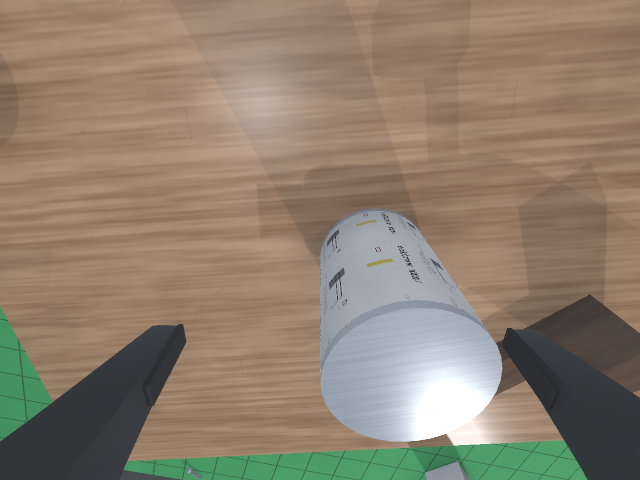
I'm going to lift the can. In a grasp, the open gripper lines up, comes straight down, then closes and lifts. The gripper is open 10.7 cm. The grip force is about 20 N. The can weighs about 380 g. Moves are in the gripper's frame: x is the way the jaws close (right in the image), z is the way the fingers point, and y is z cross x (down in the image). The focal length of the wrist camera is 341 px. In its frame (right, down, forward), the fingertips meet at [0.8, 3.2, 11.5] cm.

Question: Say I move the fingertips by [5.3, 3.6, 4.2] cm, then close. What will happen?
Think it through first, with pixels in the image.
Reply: Open fingertips: [335, 335] and [551, 337]
Their height above the table: 8.0 cm
Way in: a finger hits the can at [337, 375].
Answer: A finger hits the can on the way in.
